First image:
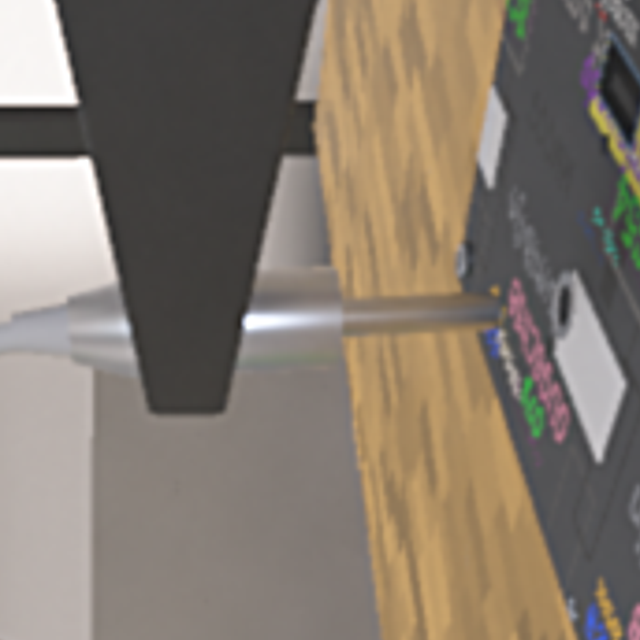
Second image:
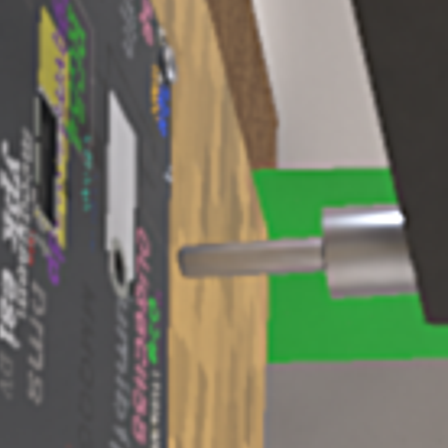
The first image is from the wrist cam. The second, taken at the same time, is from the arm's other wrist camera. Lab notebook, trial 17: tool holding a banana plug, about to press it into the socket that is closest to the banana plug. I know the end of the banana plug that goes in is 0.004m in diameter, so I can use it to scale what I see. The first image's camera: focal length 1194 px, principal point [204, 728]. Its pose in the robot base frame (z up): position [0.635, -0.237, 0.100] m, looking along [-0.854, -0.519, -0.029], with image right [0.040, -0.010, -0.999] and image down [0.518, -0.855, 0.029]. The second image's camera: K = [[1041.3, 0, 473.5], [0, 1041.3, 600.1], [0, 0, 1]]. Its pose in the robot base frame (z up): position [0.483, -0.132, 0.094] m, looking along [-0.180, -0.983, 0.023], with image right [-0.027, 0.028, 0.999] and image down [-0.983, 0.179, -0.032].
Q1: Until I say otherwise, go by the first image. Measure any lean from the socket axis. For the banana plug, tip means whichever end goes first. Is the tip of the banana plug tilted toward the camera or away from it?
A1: away

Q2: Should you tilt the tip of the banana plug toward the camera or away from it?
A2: toward

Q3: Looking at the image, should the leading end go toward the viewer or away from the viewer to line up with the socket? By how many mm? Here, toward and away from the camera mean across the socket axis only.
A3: 0.4 mm away

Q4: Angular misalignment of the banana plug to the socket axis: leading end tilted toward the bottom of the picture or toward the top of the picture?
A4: Up

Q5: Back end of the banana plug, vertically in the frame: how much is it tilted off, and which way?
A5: 1.5°, down

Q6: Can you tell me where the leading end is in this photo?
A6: [498, 310]

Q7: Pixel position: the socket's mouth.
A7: [564, 305]

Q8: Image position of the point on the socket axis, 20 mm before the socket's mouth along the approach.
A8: [382, 309]

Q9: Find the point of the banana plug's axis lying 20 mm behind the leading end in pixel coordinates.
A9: [315, 318]

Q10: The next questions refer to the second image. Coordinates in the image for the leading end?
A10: [180, 262]

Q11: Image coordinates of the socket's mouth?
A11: [119, 268]

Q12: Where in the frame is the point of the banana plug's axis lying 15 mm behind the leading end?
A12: [303, 255]

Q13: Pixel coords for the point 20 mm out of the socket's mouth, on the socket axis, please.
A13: [283, 264]

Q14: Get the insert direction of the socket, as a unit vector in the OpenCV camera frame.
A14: [-1.00, 0.03, -0.02]

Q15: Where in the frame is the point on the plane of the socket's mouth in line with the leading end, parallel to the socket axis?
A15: [119, 264]

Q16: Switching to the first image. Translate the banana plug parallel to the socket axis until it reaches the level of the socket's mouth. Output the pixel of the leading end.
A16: [565, 309]

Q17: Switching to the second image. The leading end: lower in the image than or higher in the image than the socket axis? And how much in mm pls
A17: 0.5 mm higher
